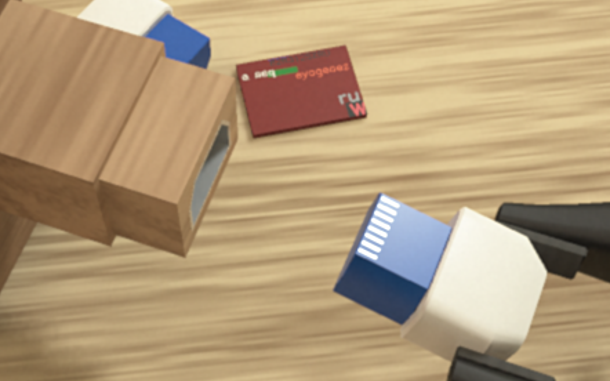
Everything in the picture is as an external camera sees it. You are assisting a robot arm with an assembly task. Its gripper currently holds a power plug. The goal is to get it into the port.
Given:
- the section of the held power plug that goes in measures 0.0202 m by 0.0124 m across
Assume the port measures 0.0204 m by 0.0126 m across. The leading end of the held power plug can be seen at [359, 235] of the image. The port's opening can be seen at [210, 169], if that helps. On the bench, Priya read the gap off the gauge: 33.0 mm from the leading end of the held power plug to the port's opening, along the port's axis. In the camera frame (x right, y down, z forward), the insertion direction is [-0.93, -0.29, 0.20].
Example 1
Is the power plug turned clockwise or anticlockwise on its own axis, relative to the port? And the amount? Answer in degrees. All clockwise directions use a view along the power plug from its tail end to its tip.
2 degrees clockwise

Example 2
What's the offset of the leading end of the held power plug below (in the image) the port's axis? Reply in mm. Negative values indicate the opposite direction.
4

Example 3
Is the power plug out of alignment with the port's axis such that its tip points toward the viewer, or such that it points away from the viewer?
toward

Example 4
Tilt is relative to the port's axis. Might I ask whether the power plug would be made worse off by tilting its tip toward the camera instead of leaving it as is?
Yes

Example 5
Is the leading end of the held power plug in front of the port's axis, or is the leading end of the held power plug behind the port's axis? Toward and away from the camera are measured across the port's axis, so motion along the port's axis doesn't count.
in front

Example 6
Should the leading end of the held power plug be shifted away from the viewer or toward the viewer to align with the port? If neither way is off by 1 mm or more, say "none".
away

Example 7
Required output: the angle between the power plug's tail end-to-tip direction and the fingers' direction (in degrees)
13

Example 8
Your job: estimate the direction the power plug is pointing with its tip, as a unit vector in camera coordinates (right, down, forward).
[-0.90, -0.44, 0.05]

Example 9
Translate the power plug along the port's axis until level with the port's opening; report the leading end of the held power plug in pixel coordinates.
[199, 185]

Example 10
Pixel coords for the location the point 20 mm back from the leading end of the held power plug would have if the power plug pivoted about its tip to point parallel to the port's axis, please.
[460, 267]
